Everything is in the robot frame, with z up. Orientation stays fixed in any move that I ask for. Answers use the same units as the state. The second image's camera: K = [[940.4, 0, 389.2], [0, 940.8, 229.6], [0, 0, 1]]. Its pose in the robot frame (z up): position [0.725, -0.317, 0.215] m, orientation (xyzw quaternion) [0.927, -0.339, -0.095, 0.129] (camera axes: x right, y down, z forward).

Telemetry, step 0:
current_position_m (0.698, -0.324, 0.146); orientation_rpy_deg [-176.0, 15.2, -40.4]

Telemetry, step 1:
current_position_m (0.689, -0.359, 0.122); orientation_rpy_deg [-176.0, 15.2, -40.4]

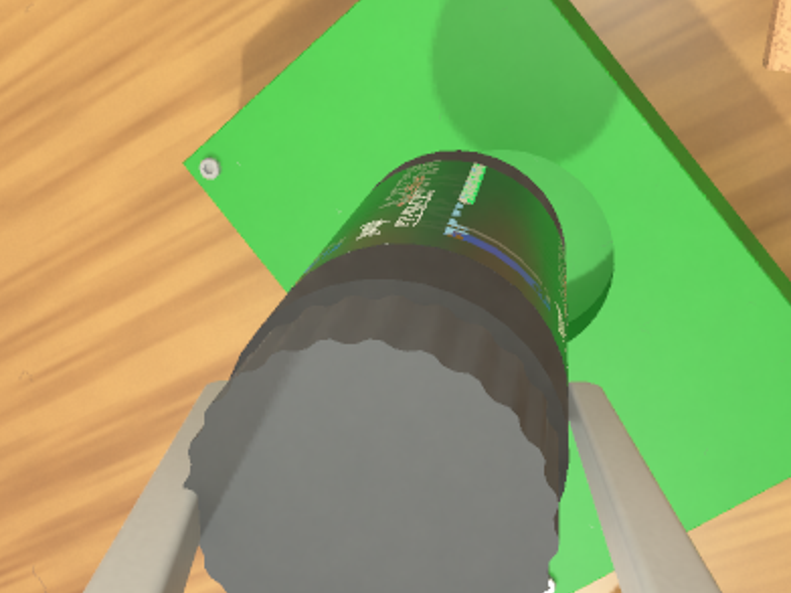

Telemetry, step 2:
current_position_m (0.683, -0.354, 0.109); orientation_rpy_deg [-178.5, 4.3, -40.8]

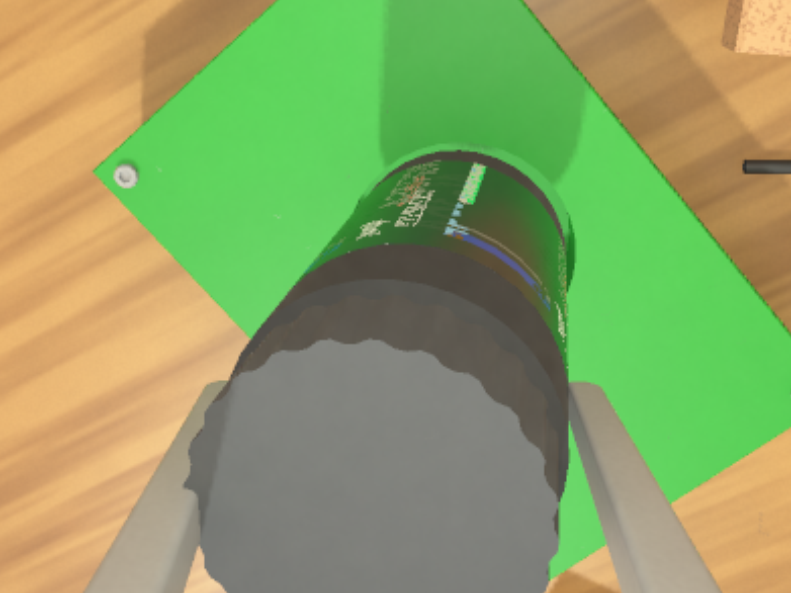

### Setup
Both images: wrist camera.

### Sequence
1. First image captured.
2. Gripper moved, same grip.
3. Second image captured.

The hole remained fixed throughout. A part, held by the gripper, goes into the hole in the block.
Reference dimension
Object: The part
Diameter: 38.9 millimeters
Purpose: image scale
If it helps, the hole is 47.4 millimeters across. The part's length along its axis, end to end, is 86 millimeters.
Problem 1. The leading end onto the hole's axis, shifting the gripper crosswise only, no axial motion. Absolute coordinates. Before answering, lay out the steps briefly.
Now at (0.683, -0.354, 0.109)
Move by (-0.005, -0.006, 0.000)
x: 0.683 - 0.005 = 0.678
y: -0.354 - 0.006 = -0.360
z: 0.109 + 0.000 = 0.109
=> (0.678, -0.360, 0.109)
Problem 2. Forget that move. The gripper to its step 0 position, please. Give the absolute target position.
(0.698, -0.324, 0.146)
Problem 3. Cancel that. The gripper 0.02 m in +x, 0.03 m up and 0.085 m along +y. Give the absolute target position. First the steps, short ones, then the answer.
Now at (0.683, -0.354, 0.109)
Move by (0.020, 0.085, 0.030)
x: 0.683 + 0.020 = 0.703
y: -0.354 + 0.085 = -0.269
z: 0.109 + 0.030 = 0.139
=> (0.703, -0.269, 0.139)
